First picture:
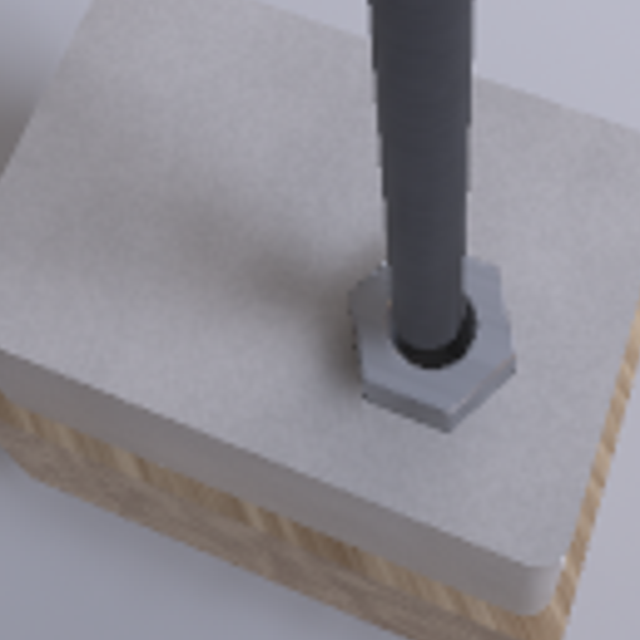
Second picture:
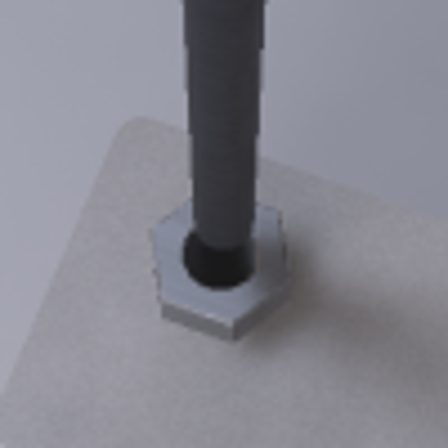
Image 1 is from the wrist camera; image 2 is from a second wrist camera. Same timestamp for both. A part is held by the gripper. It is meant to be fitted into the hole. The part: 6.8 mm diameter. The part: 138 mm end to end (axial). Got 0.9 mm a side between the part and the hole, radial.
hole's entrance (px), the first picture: [431, 322]
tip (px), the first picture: [427, 312]
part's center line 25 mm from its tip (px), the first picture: [425, 226]
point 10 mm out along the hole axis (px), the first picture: [431, 292]
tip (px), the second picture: [223, 221]
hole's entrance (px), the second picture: [220, 253]
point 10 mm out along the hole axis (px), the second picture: [220, 222]
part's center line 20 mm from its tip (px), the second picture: [223, 147]
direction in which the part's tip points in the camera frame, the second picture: [0.00, 0.29, 0.96]
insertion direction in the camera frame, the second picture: [0.00, 0.29, 0.96]
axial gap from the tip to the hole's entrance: 7.5 mm
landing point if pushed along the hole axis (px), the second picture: [223, 244]
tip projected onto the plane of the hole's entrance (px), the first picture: [427, 334]
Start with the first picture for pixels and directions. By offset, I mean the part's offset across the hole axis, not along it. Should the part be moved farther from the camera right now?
Yes
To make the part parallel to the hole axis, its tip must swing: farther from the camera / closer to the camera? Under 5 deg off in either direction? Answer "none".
none
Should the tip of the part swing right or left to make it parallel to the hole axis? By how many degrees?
0 deg
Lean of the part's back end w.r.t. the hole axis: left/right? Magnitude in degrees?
0 deg
